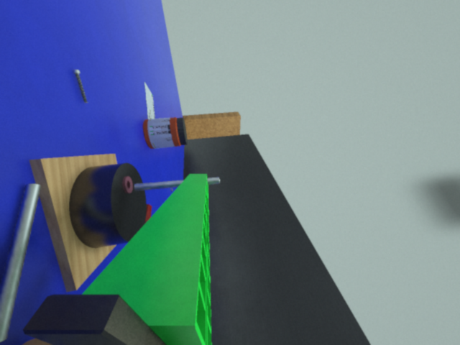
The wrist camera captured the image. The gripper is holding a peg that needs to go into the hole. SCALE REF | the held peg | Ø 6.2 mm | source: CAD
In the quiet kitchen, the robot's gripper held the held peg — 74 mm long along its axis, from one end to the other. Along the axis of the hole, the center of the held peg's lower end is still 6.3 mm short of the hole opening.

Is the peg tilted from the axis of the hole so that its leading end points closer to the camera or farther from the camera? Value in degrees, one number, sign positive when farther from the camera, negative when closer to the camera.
-2

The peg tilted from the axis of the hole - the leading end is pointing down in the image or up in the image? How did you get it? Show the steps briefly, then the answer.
Leading end at [135, 187]
50 mm back along its center line: [193, 182]
If it were straight, that would be at [193, 180]
The difference has a component of 2.4 px down in the image
At about 1.09 px/mm, that's 2.4 / 1.09 = 2.2 mm
Its back end leans asin(2.2 / 50) = 3° that way, so its leading end points up in the image
Answer: up

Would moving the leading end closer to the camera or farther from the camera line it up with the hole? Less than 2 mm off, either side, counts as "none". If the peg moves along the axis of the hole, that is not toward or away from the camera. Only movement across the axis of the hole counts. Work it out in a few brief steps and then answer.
Leading end at [135, 187], hole at [129, 184]
Gap along the axis ≈ 6.3 mm
Pushed straight in, it lands at [127, 188]
Its miss has a component of 2.0 px closer to the camera
Scale that way ≈ 0.51 px/mm
Offset = 2.0 / 0.51 = 3.9 mm
Answer: farther

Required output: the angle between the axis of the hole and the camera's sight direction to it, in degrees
67°

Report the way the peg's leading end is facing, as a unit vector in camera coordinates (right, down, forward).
[-0.98, 0.08, -0.17]

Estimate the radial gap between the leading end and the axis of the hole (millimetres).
4.9 mm

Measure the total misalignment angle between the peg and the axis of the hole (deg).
3°
